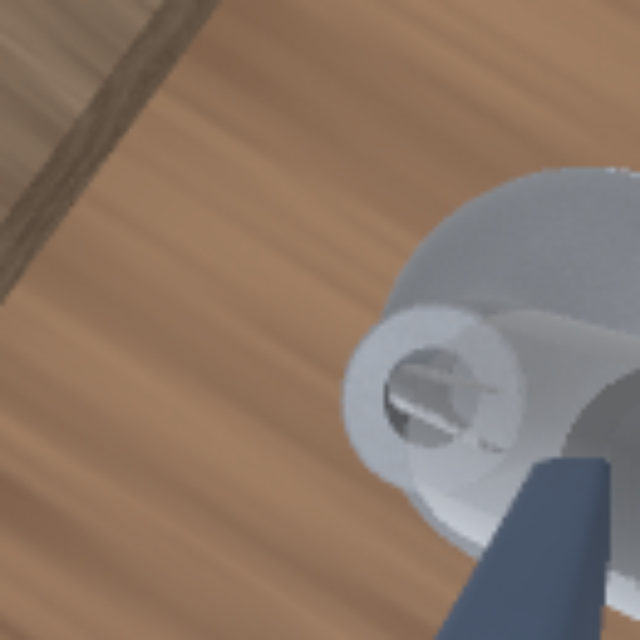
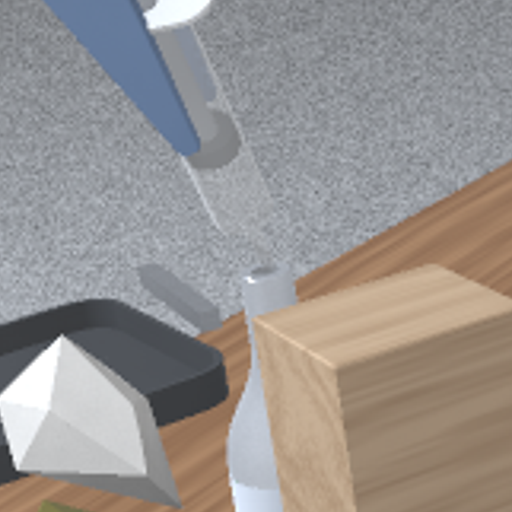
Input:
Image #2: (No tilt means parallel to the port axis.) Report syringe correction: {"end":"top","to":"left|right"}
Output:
{"end":"top","to":"right"}

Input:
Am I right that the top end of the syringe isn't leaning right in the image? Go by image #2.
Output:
Yes

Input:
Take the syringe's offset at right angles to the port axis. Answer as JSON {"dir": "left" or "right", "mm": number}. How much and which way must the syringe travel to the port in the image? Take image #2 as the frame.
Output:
{"dir": "left", "mm": 1.0}

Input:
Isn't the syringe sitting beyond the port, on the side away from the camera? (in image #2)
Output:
Yes

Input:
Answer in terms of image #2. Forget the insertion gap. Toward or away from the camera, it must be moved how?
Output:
Toward the camera

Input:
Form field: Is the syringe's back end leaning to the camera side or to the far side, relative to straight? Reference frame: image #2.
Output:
The back end leans 32° to the camera side.
